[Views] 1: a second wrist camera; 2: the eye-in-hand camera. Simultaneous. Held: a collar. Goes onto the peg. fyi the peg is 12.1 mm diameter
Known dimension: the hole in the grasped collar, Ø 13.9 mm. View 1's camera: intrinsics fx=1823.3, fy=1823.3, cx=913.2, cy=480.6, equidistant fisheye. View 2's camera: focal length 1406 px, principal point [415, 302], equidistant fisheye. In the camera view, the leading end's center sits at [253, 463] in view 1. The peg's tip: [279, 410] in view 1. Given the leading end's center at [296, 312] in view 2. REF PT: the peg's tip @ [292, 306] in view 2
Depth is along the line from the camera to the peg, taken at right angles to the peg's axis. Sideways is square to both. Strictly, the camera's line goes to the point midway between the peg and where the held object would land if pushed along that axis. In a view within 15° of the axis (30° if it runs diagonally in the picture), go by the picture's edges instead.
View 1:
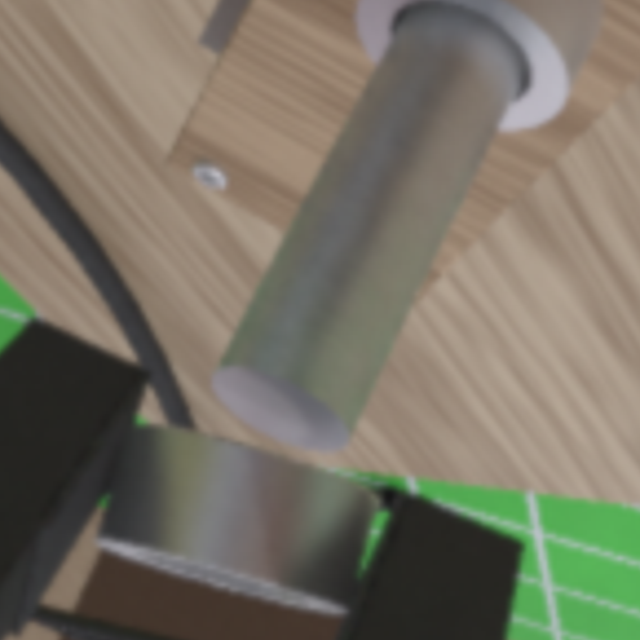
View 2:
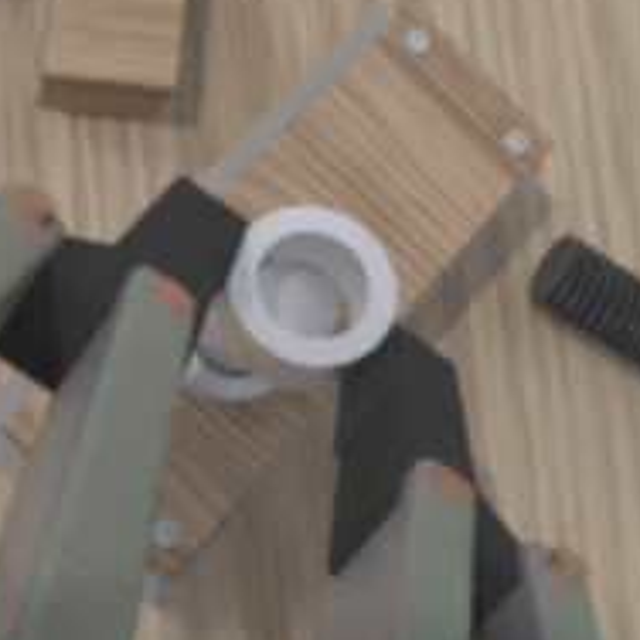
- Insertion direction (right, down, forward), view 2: [-0.32, 0.11, 0.94]
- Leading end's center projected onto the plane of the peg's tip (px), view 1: [282, 402]
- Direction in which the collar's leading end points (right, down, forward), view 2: [-0.30, 0.38, 0.88]
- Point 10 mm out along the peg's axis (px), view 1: [228, 520]
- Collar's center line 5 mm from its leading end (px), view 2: [305, 297]
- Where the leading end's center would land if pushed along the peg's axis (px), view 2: [285, 317]
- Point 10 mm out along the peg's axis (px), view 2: [312, 297]
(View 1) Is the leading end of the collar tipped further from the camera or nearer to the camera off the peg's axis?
Nearer
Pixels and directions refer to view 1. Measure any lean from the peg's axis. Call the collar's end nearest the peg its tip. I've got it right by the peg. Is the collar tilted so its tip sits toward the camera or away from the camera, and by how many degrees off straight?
Tip toward the camera, 13°
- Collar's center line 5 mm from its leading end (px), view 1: [235, 526]
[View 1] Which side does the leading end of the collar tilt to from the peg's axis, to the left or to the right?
Left
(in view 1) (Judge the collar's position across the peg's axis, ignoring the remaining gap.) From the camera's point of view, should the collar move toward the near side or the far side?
Toward the far side.
